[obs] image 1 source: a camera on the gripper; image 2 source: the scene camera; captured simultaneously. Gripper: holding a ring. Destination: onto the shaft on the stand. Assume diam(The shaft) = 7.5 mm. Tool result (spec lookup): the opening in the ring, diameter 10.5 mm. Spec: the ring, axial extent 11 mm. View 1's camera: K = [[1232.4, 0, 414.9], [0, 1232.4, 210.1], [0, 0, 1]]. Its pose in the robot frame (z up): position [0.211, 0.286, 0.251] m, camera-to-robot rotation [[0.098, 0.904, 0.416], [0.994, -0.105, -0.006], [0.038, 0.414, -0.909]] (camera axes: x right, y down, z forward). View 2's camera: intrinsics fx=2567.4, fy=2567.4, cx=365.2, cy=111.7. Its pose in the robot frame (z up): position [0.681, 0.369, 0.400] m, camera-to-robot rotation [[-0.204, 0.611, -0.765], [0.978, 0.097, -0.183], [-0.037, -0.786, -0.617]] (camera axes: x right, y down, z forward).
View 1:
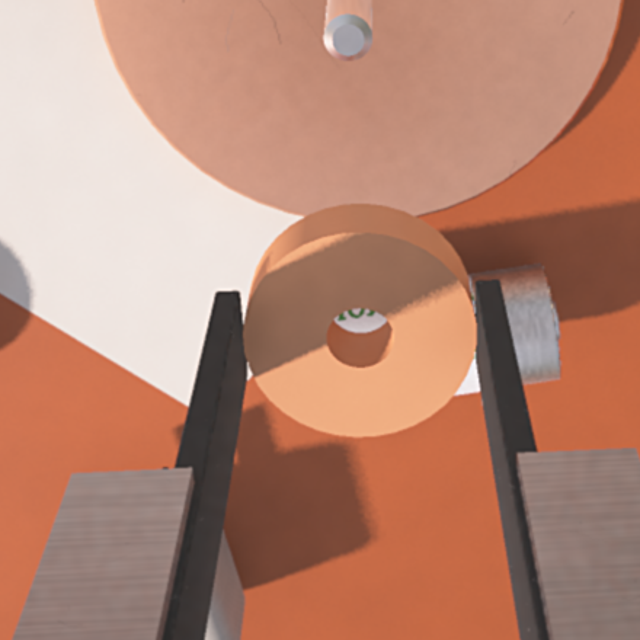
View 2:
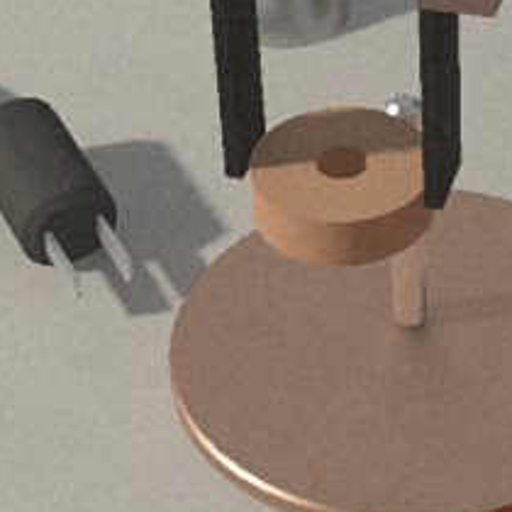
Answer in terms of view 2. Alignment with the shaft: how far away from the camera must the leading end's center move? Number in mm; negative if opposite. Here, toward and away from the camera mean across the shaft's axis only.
+40.8

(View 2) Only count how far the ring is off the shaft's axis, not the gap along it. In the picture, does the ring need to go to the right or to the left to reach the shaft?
It needs to go to the right.

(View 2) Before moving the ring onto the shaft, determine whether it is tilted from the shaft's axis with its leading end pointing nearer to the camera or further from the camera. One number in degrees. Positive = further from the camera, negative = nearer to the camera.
-0.9
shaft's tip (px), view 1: (348, 40)
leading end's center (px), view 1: (360, 304)
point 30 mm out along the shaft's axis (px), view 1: (345, 106)
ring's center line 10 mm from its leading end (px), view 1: (360, 334)
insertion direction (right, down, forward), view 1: [-0.04, -0.41, 0.91]
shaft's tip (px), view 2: (402, 100)
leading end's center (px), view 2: (344, 207)
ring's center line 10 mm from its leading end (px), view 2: (342, 167)
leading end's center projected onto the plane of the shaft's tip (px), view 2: (345, 229)
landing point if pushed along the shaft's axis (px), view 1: (360, 287)
